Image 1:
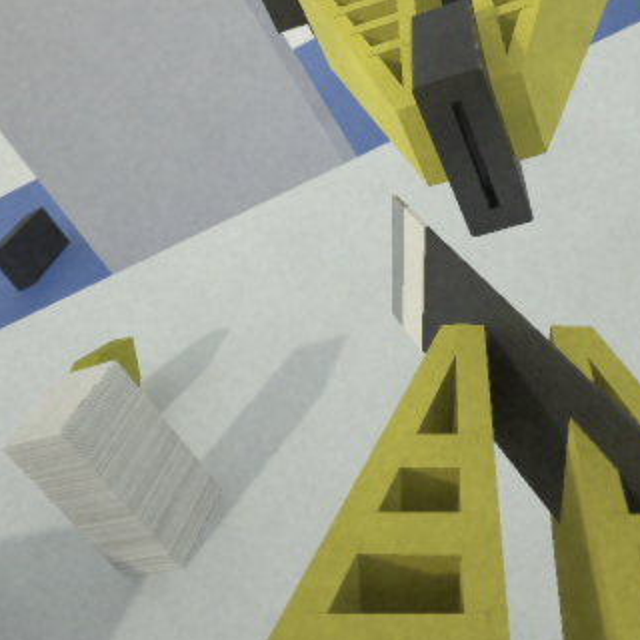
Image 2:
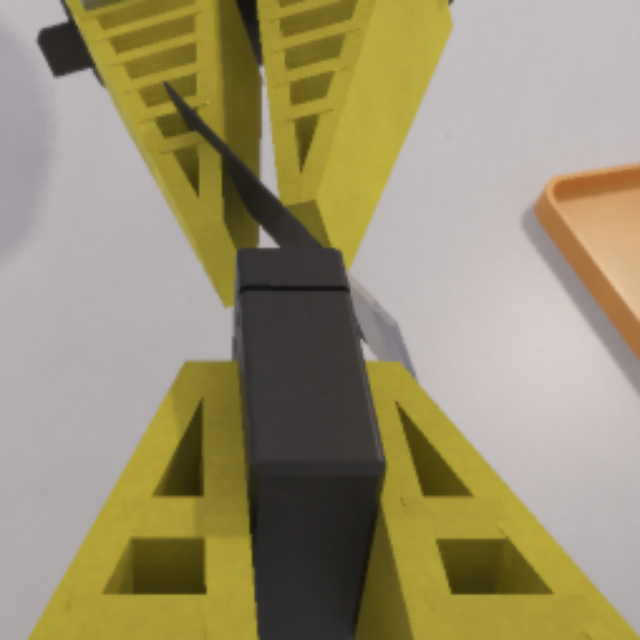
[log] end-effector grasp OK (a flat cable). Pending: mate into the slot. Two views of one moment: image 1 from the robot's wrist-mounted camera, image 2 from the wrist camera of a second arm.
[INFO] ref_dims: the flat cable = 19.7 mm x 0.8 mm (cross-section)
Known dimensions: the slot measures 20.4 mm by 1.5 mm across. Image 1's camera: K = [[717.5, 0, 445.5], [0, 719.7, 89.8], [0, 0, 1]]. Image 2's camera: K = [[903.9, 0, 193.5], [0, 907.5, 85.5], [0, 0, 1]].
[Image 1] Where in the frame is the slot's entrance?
(476, 159)
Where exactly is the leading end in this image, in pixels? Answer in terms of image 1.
(394, 255)
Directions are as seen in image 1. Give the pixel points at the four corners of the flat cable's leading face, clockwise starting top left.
(391, 196), (396, 195), (396, 311), (391, 312)
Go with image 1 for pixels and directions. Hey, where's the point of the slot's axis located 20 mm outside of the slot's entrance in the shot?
(490, 255)
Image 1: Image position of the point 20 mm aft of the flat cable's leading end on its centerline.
(462, 331)
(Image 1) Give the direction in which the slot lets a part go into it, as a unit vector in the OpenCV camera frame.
[-0.05, -0.51, 0.86]
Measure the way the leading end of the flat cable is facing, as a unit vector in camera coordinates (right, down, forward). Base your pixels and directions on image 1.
[-0.49, -0.29, 0.82]
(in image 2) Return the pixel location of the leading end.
(410, 367)
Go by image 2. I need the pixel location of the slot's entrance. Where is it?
(280, 354)
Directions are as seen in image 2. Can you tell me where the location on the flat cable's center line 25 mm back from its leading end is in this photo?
(288, 235)
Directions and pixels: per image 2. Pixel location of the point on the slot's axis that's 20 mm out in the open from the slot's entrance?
(266, 228)
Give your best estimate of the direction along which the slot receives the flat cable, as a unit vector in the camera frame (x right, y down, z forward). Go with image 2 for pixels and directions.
[0.00, 0.52, -0.85]
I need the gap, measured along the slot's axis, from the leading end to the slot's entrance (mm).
5.8
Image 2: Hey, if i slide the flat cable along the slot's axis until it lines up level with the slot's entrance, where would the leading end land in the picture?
(421, 409)
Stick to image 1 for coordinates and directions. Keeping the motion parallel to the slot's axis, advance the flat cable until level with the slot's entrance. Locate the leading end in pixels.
(394, 229)
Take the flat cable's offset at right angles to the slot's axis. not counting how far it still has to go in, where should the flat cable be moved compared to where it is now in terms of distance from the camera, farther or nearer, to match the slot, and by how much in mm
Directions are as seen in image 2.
nearer, 11.9 mm
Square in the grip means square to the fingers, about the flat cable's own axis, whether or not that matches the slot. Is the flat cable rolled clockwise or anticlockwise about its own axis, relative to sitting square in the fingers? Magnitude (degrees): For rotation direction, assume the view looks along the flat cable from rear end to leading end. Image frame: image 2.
0°
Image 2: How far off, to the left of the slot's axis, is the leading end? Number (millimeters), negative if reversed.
-13.6
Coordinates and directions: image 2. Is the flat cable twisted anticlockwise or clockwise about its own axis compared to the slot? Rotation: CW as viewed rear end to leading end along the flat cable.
clockwise
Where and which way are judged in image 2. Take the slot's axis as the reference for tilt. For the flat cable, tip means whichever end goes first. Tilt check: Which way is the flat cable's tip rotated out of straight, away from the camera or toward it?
The tip is rotated 9° away from the camera.
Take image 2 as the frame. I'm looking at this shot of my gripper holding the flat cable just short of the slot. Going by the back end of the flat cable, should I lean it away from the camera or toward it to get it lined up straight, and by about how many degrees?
Away from the camera, 9°
